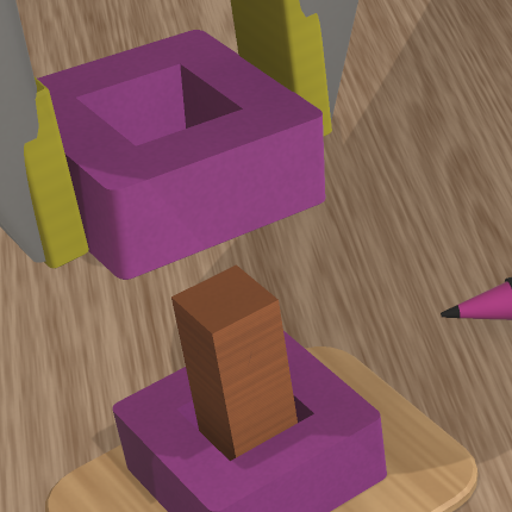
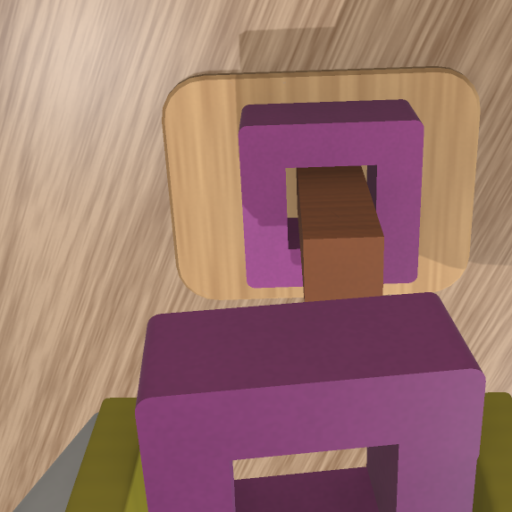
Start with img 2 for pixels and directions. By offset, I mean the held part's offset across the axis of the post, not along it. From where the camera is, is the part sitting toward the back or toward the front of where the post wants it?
back
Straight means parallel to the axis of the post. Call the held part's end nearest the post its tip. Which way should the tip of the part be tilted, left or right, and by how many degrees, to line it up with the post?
Right, 5 degrees
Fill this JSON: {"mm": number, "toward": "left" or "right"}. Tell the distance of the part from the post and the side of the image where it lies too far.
{"mm": 8, "toward": "left"}
